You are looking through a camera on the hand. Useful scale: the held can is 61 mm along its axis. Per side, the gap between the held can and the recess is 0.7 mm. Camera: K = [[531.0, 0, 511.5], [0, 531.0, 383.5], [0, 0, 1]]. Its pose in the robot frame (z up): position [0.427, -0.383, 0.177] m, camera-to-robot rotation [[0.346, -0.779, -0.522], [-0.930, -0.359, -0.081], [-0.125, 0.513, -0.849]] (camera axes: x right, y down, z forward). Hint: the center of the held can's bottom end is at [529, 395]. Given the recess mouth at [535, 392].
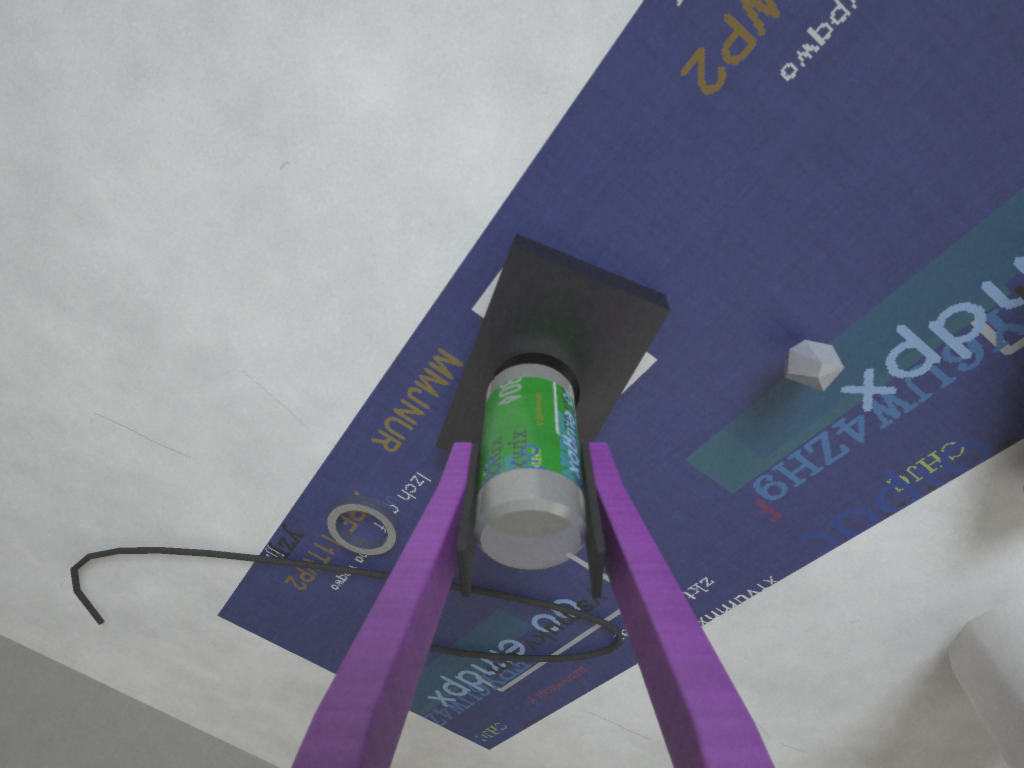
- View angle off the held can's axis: 40 deg
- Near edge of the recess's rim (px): [542, 353]
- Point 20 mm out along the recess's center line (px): [529, 423]
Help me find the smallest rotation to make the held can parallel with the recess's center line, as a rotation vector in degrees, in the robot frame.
[-8, 5, 0]
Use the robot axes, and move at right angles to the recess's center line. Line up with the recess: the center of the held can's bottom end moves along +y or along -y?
-y
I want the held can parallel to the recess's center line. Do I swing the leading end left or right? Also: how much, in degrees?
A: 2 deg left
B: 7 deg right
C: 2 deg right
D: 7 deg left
B
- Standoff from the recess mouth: 2.4 mm
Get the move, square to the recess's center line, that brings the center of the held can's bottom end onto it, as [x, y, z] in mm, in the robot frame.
[0.5, -1.6, 0.0]
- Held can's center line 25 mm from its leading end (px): [530, 444]
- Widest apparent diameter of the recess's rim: 89 px
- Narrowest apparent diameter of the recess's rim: 75 px
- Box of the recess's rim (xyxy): [491, 352, 580, 428]
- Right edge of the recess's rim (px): [579, 399]
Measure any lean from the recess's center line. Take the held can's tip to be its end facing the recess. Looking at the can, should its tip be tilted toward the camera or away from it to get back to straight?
away
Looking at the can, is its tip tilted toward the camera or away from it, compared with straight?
toward
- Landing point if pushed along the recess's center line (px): [530, 391]
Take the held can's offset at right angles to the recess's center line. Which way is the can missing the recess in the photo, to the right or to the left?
It's missing it to the left.
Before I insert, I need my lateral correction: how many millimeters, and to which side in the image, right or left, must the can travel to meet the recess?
1.7 mm, right
